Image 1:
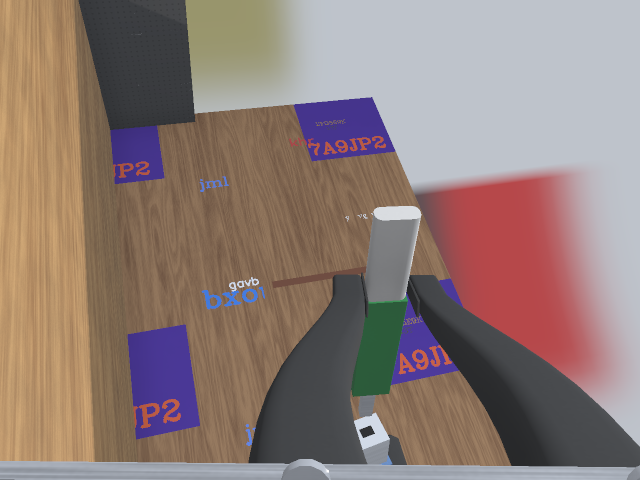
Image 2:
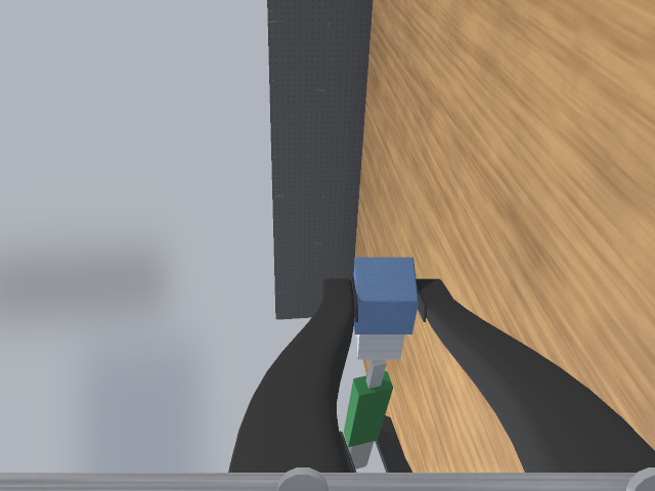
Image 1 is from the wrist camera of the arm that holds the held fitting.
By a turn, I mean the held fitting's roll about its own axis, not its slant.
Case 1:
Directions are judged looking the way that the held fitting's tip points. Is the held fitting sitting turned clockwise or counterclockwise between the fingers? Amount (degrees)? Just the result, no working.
Counterclockwise, 7.7°
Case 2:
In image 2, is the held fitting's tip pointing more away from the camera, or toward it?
Toward
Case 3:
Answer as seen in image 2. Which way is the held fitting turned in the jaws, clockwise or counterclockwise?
Clockwise
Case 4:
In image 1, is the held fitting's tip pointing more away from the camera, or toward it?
Away
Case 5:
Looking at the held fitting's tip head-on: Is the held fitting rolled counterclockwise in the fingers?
No
